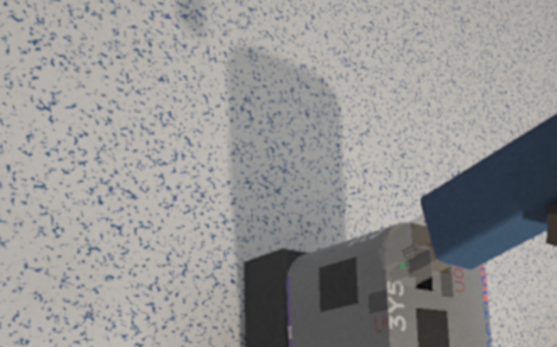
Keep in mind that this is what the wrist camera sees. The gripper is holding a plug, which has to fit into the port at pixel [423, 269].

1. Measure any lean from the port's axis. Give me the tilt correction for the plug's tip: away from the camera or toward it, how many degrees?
Away from the camera, 10.0°
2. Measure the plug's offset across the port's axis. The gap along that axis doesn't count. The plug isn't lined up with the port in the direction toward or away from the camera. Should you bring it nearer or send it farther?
Farther
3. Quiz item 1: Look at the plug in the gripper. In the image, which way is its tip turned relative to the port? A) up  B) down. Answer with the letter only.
B
